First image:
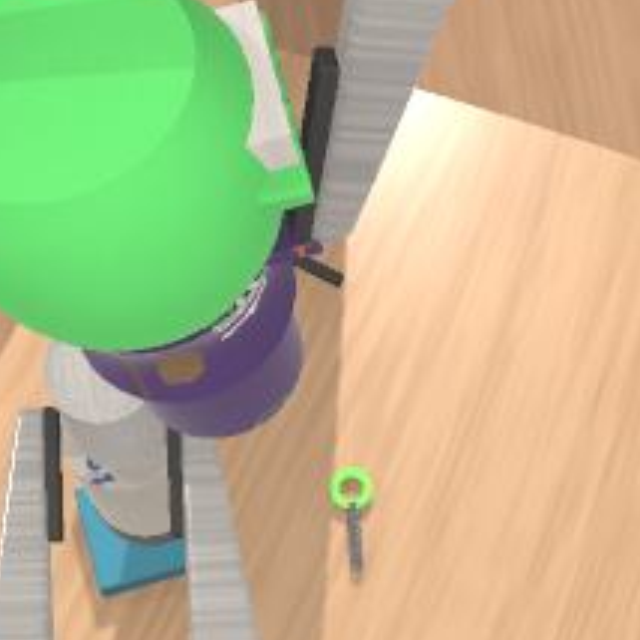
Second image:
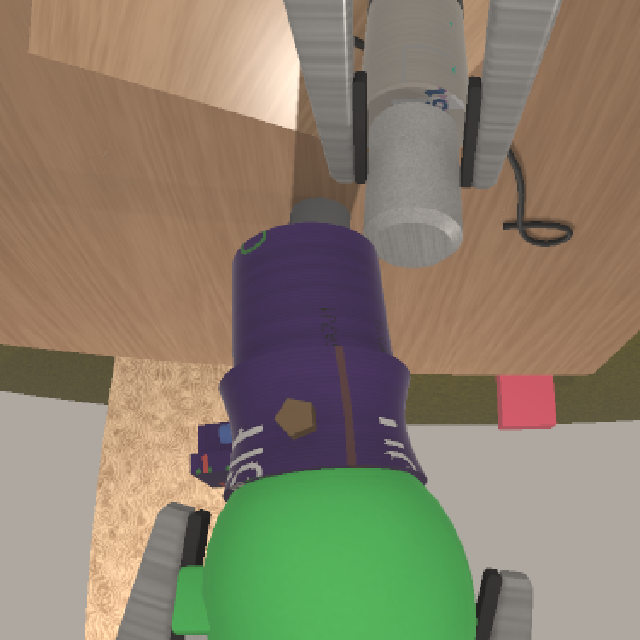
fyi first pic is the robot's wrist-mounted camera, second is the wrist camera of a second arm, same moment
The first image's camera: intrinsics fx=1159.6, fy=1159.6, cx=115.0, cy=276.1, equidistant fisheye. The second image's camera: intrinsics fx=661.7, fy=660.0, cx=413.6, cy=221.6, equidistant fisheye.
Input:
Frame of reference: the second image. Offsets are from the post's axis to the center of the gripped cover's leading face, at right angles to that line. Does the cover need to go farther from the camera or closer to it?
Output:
Farther from the camera, by 1.5 mm.
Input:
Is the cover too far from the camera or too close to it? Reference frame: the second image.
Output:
Too close to the camera, by 1.5 mm.
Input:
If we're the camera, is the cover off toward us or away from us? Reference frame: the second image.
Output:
toward us
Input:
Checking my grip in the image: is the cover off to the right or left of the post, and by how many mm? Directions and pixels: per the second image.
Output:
Left, 19.3 mm
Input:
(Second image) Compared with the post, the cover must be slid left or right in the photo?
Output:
Right
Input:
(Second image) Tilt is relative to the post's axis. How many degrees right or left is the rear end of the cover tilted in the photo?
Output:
9.0° right.
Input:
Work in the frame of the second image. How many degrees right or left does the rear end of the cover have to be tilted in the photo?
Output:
9.0° left.
